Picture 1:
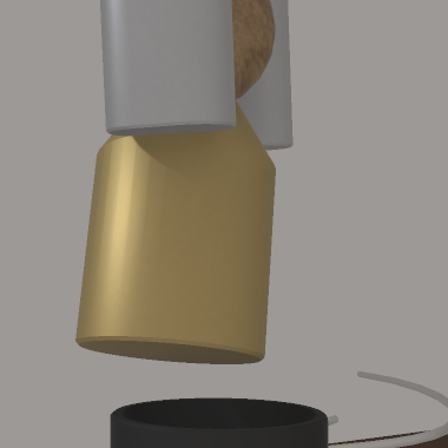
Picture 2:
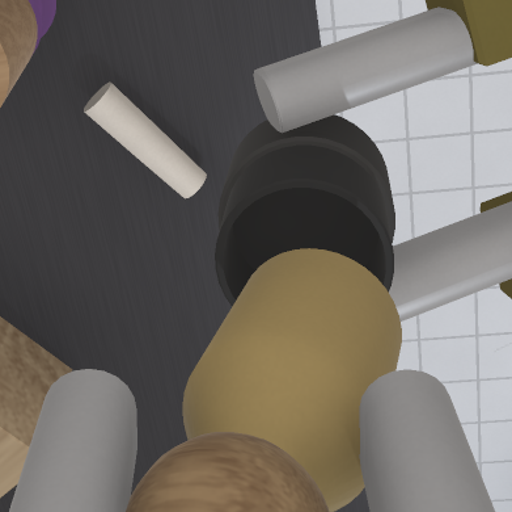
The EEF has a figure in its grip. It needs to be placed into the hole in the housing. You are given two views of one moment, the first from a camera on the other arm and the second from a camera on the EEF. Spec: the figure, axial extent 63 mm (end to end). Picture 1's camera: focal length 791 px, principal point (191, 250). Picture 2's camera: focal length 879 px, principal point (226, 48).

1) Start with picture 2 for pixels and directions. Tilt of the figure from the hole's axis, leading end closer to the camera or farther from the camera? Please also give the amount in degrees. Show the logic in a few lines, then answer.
If it were straight, the figure would be seen about 31° from end-on
It's seen about 31° from end-on
Its back end leans 31 - 31 = 0°
=> 0 deg
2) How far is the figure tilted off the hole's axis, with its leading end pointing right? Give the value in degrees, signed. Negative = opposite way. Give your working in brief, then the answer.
Leading end at (319, 324)
30 mm back along its center line: (274, 435)
If it were straight, that would be at (317, 445)
The difference has a component of 43.4 px left
At about 7.5 px/mm, that's 43.4 / 7.5 = 5.8 mm
Its back end leans asin(5.8 / 30) = 11° that way, so its leading end points right
=> 11
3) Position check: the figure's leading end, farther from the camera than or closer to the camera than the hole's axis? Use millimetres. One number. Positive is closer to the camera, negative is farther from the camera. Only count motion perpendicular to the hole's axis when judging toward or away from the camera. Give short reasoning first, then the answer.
Picture 2: leading end at (319, 324), hole at (303, 263)
Picture 1: leading end at (170, 353), hole at (218, 412)
Let g be the gap along the axis, d the offset away from picture 2's camera, and s the offset to the right in picture 2
s ≈ 3.0 mm
In picture 2 it looks 9.6 mm out along the axis: 0.46 g + 0.89 d - 0.02 s = 9.6
In picture 1 it looks 8.3 mm out along the axis: 0.99 g + 0.04 d - 0.14 s = 8.3
Solving: g = 8.5 mm, d = 6.4 mm
=> -6.4
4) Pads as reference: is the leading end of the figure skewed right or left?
right
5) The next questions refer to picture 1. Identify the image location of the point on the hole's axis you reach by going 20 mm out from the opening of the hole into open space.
(218, 274)
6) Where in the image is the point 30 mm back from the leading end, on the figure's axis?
(187, 157)
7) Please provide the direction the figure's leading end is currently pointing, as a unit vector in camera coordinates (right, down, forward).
[-0.08, 0.97, -0.23]
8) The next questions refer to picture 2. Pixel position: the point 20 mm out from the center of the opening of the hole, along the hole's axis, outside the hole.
(300, 325)
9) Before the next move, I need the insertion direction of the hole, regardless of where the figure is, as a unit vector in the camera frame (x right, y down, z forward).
[0.11, -0.23, 0.97]
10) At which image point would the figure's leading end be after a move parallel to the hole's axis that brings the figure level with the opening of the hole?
(319, 298)
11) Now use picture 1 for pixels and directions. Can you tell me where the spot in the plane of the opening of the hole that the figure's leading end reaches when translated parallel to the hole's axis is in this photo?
(169, 412)
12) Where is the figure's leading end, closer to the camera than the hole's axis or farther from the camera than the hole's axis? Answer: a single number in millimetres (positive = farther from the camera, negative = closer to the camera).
-0.8
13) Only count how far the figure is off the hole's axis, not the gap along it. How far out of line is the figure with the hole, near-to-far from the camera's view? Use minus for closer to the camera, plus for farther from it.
-0.8 mm
